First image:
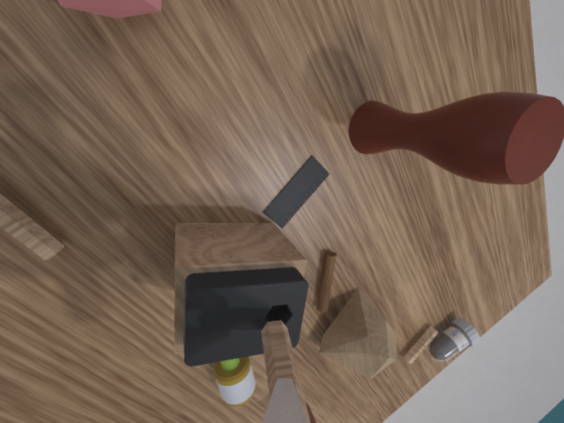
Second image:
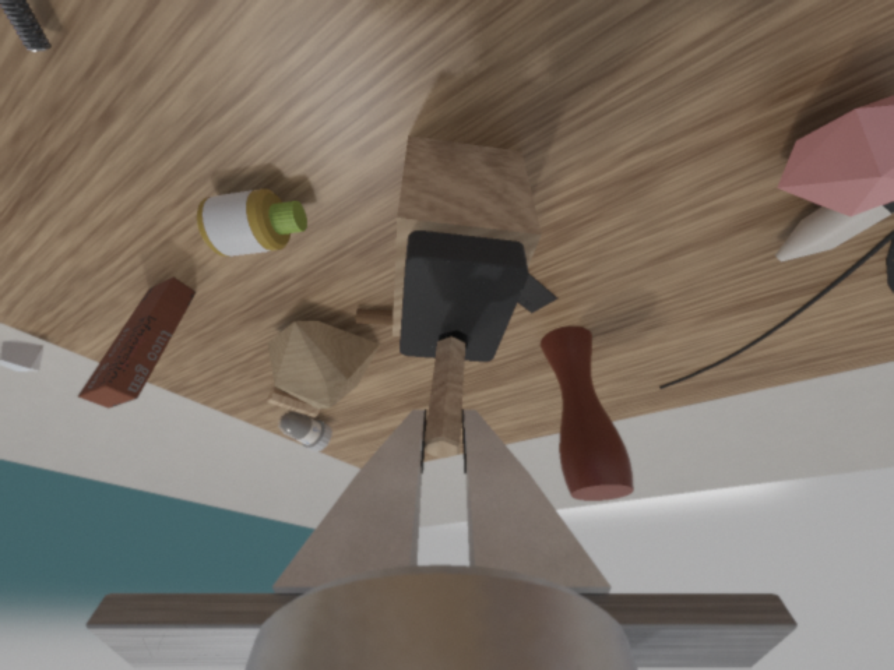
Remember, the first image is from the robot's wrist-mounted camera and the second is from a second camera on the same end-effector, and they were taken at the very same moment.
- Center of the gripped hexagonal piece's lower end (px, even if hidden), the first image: [274, 328]
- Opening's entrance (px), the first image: [278, 316]
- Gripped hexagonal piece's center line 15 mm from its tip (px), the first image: [278, 353]
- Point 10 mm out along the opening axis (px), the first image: [285, 329]
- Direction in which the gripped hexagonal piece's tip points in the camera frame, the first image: [-0.18, -0.41, 0.89]
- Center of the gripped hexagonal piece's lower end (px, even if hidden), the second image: [451, 346]
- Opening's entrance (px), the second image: [453, 341]
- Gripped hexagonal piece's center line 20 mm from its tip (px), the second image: [448, 383]
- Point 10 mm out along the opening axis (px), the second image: [454, 360]
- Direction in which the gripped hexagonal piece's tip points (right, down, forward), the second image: [0.07, -0.68, 0.73]
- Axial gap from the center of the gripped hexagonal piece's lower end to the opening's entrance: 6.0 mm
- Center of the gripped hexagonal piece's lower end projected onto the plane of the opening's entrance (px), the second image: [451, 335]
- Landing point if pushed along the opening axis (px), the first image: [270, 320]
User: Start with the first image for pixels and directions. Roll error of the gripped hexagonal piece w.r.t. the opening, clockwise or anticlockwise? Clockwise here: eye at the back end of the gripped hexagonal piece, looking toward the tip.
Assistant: Anticlockwise
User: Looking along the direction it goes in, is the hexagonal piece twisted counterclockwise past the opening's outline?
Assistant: Yes.
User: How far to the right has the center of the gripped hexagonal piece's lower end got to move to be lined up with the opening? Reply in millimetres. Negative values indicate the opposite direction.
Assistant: 4.7
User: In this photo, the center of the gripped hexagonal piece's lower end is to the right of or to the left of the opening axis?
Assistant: Left
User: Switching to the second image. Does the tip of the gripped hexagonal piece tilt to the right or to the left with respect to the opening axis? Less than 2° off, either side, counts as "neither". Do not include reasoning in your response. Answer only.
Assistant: Right
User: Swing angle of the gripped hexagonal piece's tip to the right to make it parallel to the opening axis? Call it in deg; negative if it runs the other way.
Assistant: -4
